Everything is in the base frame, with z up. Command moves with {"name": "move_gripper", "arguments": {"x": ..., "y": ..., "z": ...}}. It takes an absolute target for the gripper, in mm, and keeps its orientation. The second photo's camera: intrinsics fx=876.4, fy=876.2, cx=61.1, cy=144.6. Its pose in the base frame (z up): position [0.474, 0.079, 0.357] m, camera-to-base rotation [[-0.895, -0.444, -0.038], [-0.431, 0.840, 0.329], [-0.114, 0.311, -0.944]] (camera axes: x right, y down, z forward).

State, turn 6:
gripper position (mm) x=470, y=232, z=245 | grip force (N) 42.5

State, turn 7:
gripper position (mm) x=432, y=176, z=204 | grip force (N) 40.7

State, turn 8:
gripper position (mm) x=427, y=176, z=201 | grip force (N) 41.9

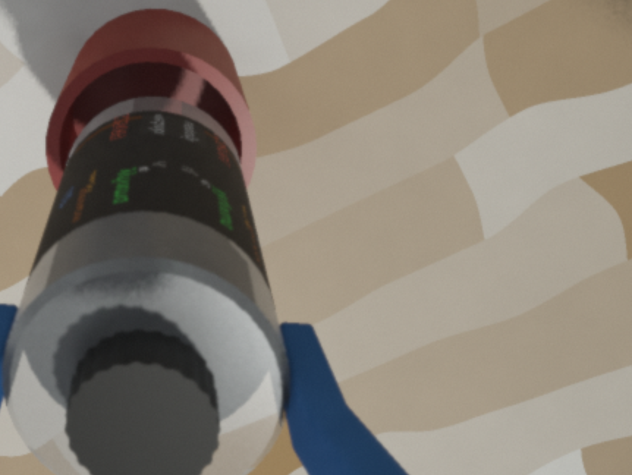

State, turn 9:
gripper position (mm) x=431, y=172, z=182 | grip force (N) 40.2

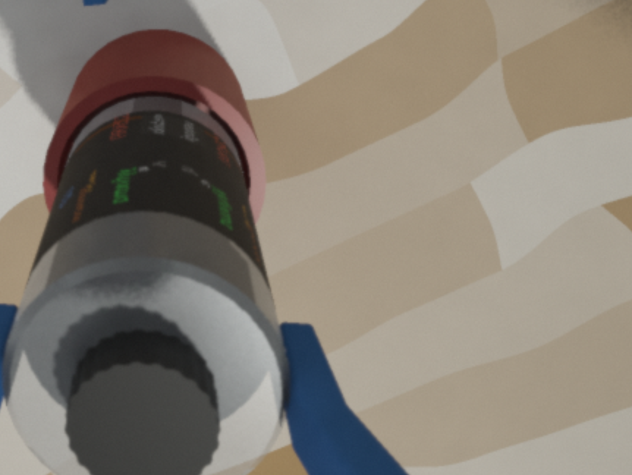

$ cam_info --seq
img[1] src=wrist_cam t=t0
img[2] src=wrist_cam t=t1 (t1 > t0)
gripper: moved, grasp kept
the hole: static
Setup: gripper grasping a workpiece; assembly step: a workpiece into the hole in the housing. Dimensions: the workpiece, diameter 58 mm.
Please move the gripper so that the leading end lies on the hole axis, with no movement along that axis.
{"name": "move_gripper", "arguments": {"x": 430, "y": 174, "z": 182}}

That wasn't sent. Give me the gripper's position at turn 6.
x=470, y=232, z=245
